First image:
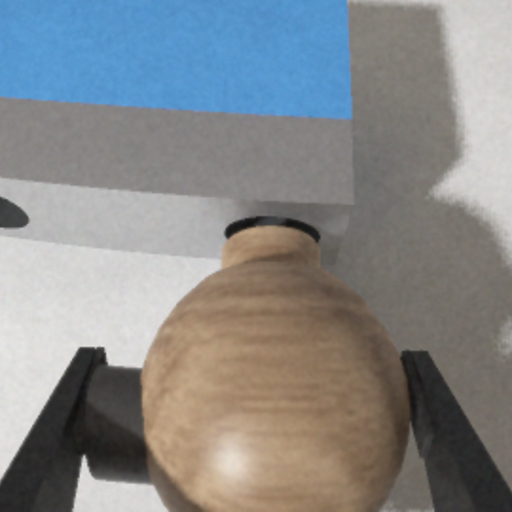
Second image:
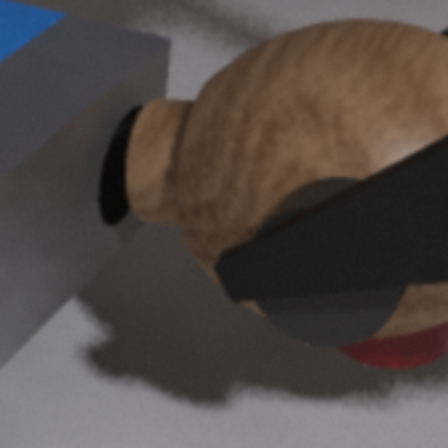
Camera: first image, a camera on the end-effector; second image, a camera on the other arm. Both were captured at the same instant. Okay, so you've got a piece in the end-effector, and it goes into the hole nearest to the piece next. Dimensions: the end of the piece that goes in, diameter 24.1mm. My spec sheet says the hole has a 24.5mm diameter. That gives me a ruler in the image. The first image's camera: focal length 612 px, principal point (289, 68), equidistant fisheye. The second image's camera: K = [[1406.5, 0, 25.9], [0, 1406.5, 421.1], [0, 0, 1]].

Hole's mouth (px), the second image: (125, 166)
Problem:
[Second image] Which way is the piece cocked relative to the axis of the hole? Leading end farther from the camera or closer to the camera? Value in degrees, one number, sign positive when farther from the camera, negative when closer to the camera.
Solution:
1.3
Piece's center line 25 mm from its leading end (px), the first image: (272, 344)
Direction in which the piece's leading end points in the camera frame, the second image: [-0.89, -0.17, 0.42]
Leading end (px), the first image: (270, 250)
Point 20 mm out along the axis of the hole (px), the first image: (268, 311)
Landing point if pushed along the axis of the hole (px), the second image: (126, 153)
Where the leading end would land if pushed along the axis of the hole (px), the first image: (271, 231)
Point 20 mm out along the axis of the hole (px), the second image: (218, 191)
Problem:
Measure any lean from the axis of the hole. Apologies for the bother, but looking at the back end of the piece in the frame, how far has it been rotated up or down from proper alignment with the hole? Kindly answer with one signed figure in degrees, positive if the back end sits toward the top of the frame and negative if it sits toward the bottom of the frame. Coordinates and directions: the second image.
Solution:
+8.2°
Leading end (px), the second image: (149, 160)
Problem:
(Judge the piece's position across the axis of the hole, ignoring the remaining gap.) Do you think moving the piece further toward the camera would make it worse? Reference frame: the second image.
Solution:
Yes
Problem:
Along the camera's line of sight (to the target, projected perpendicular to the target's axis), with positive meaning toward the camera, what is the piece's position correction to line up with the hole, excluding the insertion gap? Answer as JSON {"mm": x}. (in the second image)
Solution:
{"mm": -1.6}
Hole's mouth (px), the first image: (272, 236)
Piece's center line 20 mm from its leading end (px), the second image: (246, 170)
